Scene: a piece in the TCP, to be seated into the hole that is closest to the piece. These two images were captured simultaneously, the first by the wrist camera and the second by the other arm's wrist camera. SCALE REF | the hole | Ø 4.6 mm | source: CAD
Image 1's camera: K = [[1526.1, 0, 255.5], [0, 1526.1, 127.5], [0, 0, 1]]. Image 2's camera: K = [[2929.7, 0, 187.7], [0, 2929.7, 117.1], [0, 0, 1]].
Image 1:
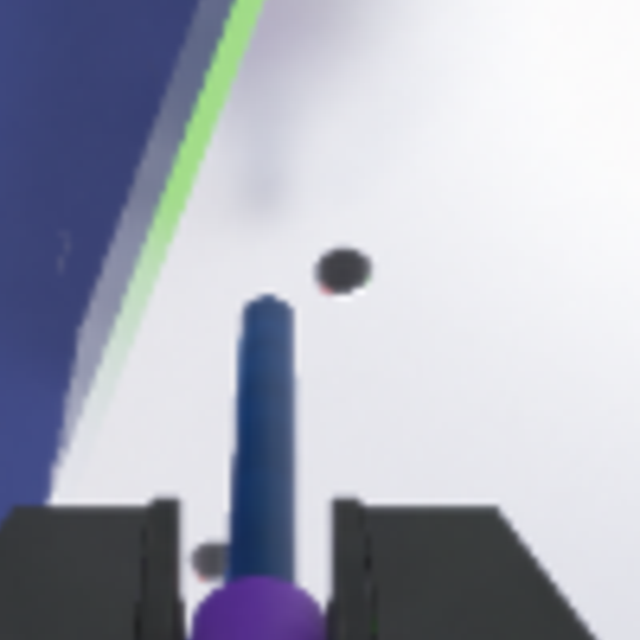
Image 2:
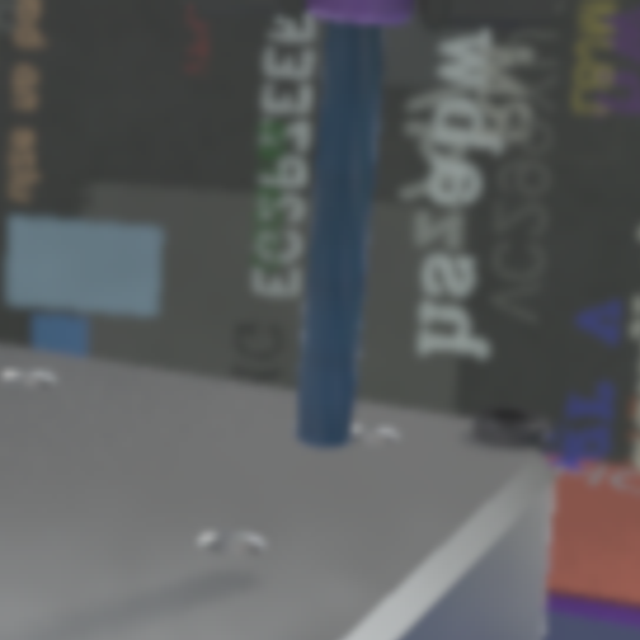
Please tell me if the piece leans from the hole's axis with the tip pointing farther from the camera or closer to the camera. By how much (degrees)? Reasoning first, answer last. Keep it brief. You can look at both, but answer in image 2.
Tip at (322, 441)
30 mm back along its center line: (354, 50)
If it were straight, that would be at (346, 49)
The difference has a component of 0.0 px closer to the camera
At about 2.16 px/mm, that's 0.0 / 2.16 = 0.0 mm
Its tail end leans asin(0.0 / 30) = 0° that way
=> 0°
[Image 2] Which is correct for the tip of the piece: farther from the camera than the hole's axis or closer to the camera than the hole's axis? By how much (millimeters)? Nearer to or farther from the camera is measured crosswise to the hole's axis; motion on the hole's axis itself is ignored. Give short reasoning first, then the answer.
Image 2: tip at (322, 441), hole at (232, 543)
Image 1: tip at (267, 316), hole at (343, 273)
Let g be the gap along the axis, d the offset away from image 2's camera, and s the offset to the right in image 2
s ≈ 6.4 mm
In image 2 it looks 7.9 mm out along the axis: 0.95 g + 0.32 d = 7.9
In image 1 it looks 2.8 mm out along the axis: 0.52 g + 0.85 d - 0.09 s = 2.8
Solving: g = 8.8 mm, d = -1.4 mm
=> closer, 1.4 mm
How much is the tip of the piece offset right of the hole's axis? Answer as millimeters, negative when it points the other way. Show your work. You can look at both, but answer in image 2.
Tip at (322, 441), hole at (232, 543)
Gap along the axis ≈ 8.9 mm
Pushed straight in, it lands at (315, 554)
Its miss has a component of 83.7 px right
Scale that way ≈ 13.11 px/mm
Offset = 83.7 / 13.11 = 6.4 mm
=> 6.4
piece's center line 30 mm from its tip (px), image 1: (260, 592)
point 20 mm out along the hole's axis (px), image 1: (357, 419)
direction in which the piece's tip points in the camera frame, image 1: [0.02, -0.44, 0.90]
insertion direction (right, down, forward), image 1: [0.00, -0.44, 0.90]
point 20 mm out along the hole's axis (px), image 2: (246, 289)
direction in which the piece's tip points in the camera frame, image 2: [-0.07, 0.98, 0.18]
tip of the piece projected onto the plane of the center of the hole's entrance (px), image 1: (266, 257)
